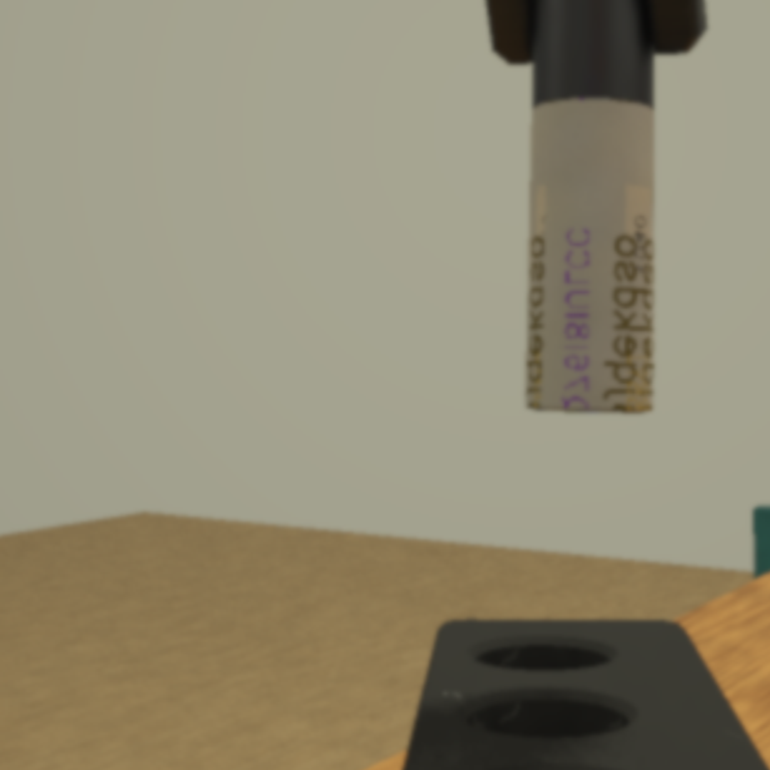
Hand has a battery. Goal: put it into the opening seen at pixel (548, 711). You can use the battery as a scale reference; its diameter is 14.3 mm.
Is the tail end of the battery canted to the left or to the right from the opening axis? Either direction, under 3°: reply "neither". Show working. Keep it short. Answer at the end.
Tip at [589, 411]
30 mm back along its center line: [592, 145]
If it were straight, that would be at [588, 144]
The difference has a component of 3.9 px to the right
At about 8.71 px/mm, that's 3.9 / 8.71 = 0.4 mm
Its tail end leans asin(0.4 / 30) = 1° that way, so its tip points to the left
=> neither
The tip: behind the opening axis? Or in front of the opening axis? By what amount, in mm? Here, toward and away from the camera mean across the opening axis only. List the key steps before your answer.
Tip at [589, 411], opening at [548, 711]
Gap along the axis ≈ 29.4 mm
Pushed straight in, it lands at [589, 690]
Its miss has a component of 21.2 px away from the viewer
Scale that way ≈ 2.58 px/mm
Offset = 21.2 / 2.58 = 8.2 mm
=> Behind, 8.2 mm
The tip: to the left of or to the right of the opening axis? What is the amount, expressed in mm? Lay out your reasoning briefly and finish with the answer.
Tip at [589, 411], opening at [548, 711]
Gap along the axis ≈ 29.4 mm
Pushed straight in, it lands at [589, 690]
Its miss has a component of 41.0 px to the right
Scale that way ≈ 9.58 px/mm
Offset = 41.0 / 9.58 = 4.3 mm
=> Right, 4.3 mm
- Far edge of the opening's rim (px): [549, 690]
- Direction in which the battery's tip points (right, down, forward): [-0.02, 0.98, -0.19]
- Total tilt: 2°
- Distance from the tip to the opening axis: 9.3 mm
